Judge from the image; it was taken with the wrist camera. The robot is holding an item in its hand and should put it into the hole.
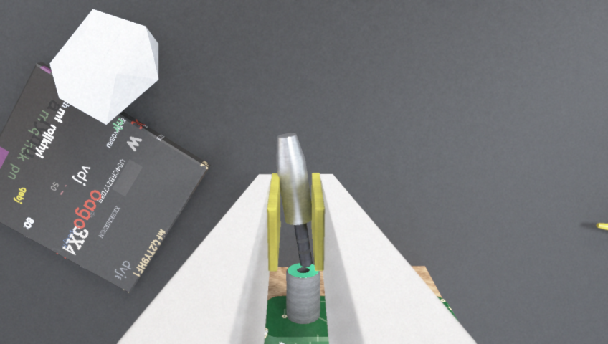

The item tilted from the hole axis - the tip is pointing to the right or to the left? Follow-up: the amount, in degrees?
right, 8 degrees
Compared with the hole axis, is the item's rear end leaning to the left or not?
yes
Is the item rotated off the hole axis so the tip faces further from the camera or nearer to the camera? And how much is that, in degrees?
further, 1 degree
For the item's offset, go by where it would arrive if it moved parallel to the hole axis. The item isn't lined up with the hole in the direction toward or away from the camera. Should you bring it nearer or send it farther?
Farther
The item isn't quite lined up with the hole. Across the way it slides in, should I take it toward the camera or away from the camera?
away
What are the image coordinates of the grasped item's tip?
(306, 265)
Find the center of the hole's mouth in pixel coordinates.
(303, 270)
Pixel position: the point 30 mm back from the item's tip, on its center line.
(290, 162)
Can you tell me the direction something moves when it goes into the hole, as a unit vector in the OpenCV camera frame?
[0.00, 0.96, 0.28]
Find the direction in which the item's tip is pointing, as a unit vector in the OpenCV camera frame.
[0.14, 0.95, 0.29]
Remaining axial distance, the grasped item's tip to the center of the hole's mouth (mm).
6.3 mm
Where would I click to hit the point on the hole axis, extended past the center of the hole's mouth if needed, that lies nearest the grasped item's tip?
(303, 251)
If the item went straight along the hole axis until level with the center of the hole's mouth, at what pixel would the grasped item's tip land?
(306, 285)
